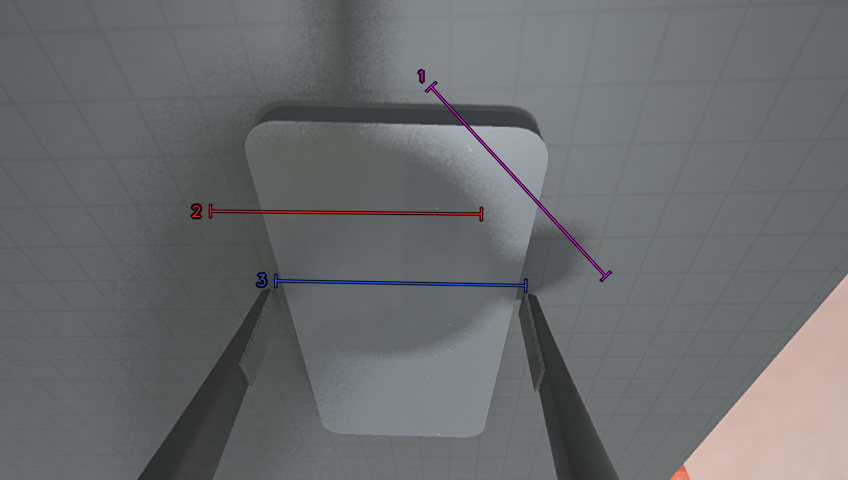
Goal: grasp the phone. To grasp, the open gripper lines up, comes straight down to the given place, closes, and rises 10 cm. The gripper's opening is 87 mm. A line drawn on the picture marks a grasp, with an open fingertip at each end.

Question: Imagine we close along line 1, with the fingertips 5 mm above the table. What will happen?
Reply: It slips out as the fingers close.
